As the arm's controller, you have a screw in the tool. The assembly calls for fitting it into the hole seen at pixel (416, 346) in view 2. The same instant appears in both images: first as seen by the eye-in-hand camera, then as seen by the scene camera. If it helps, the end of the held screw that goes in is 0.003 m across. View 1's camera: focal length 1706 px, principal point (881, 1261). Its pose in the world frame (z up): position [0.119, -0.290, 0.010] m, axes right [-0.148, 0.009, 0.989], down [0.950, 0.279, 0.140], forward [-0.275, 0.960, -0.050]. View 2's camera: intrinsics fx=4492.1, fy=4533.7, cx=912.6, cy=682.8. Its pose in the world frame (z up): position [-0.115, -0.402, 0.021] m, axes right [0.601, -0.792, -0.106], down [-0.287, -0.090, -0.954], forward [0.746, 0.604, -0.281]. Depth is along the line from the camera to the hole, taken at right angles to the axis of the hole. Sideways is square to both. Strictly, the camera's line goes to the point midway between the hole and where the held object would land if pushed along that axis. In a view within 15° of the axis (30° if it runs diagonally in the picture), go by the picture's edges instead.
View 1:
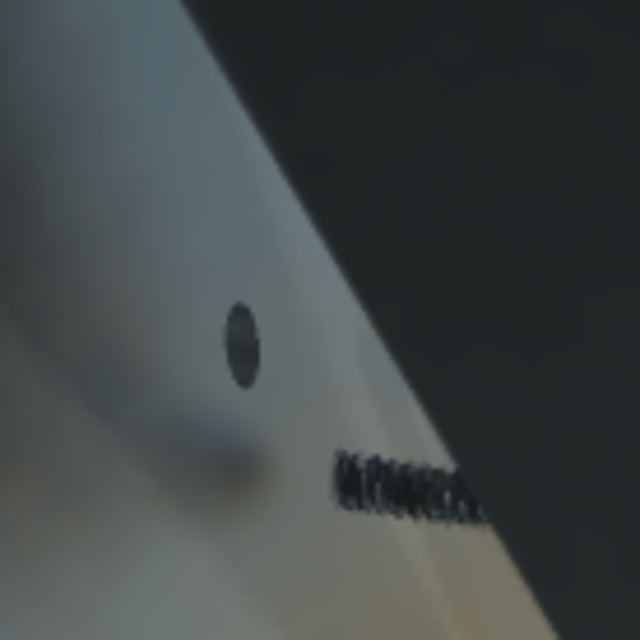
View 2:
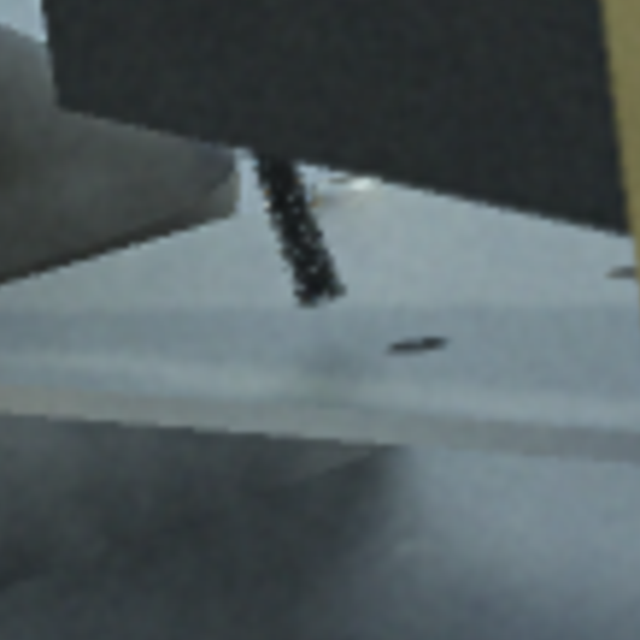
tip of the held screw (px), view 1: (336, 479)
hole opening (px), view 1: (242, 346)
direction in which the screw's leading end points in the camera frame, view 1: [-0.98, -0.09, -0.15]
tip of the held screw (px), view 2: (322, 301)
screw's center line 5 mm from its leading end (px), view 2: (293, 217)
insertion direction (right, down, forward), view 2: [0.11, 0.95, 0.28]
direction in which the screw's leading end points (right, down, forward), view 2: [0.31, 0.92, 0.24]
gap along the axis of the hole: 2.1 mm
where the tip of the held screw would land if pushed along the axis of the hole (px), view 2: (328, 337)
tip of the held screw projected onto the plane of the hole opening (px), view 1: (295, 474)

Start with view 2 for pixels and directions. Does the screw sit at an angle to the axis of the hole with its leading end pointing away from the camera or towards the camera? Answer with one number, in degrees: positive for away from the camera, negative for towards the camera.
-3

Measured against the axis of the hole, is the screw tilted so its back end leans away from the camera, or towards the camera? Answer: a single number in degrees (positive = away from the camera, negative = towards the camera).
3

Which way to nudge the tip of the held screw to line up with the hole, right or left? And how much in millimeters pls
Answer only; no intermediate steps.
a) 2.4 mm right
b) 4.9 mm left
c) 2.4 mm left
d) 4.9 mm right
d

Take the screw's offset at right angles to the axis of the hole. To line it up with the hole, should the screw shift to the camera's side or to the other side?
the camera's side

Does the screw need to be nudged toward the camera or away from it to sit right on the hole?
Toward it

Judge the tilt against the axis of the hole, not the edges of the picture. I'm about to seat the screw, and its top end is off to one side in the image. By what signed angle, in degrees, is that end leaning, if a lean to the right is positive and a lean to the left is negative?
-11°

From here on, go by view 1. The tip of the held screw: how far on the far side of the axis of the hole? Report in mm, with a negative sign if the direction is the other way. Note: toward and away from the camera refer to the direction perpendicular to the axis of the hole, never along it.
5.4
